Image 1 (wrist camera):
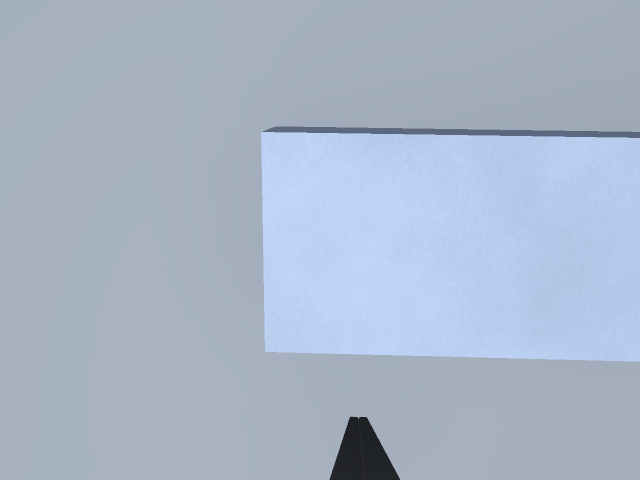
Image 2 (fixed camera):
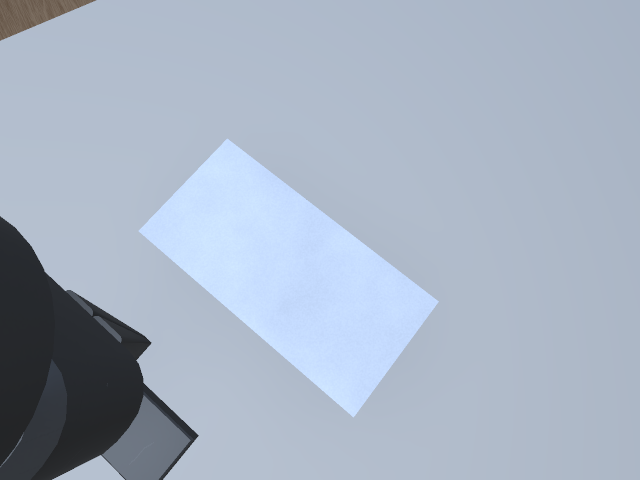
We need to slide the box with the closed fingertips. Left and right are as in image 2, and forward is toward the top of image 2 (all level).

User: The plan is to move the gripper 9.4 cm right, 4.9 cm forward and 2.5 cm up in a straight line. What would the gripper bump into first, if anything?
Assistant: The box
